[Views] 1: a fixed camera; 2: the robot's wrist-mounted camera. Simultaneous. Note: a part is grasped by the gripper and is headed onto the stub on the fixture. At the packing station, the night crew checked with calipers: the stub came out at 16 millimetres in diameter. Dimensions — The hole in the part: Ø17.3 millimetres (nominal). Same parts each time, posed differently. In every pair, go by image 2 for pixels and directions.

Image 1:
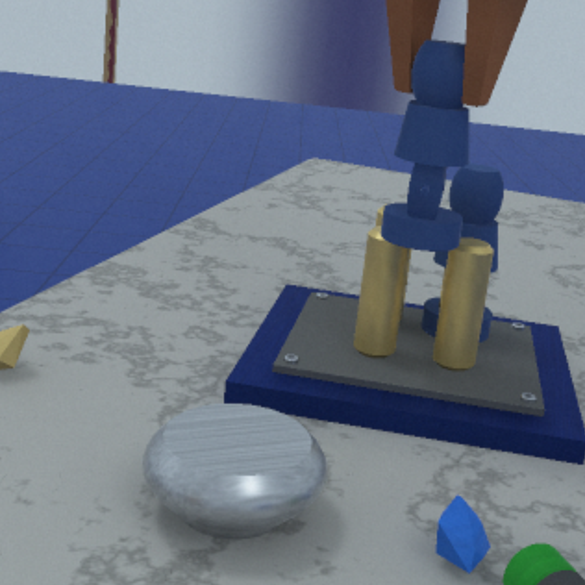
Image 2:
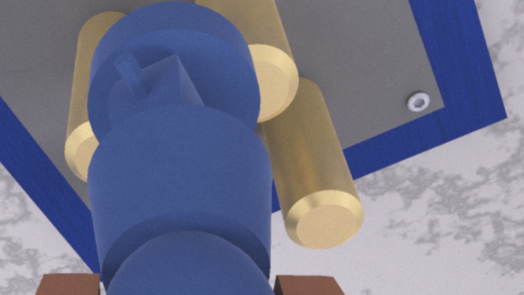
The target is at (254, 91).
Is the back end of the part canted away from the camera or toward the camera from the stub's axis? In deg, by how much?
0°
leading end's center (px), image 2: (171, 77)
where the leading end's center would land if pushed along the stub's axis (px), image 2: (171, 75)
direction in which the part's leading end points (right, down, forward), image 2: [0.00, -0.65, 0.76]
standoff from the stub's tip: 0.7 mm

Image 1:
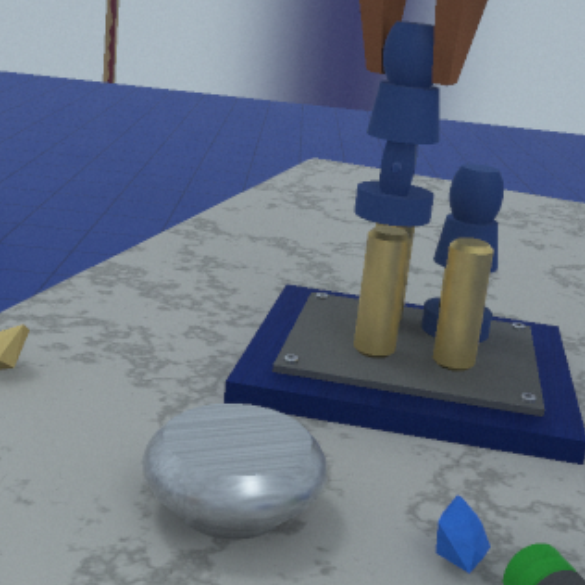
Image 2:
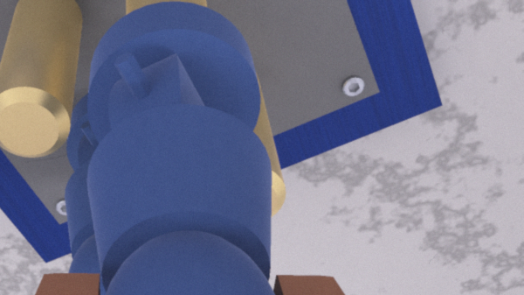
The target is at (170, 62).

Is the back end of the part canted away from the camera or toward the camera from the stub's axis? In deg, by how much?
0°
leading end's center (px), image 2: (171, 77)
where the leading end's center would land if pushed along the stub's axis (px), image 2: (170, 62)
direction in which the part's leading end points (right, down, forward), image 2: [0.00, -0.65, 0.76]
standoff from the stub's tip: 5.3 mm
